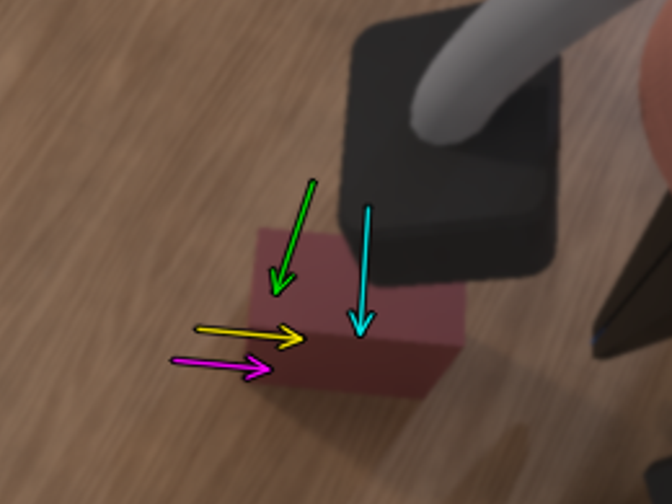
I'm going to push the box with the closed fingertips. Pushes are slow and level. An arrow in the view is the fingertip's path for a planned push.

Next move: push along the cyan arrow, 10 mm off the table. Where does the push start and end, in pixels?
From [368, 207] to [360, 334]

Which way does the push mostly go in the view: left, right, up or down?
down

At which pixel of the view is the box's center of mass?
[346, 319]

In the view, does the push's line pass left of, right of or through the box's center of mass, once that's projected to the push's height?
Right of it

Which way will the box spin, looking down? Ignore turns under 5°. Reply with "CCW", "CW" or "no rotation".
CW
